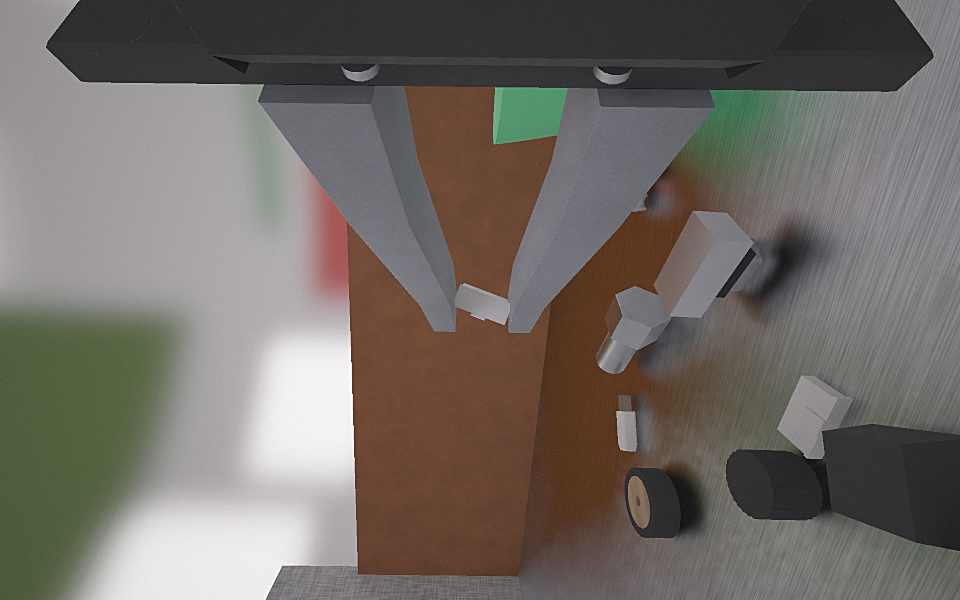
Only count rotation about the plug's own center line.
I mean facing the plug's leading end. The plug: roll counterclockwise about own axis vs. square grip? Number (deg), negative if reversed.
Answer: 20

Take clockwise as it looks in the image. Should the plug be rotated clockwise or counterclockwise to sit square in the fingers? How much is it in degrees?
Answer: counterclockwise, 20 degrees

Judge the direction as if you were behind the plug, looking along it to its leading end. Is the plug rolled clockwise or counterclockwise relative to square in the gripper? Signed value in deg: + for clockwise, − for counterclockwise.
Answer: 20
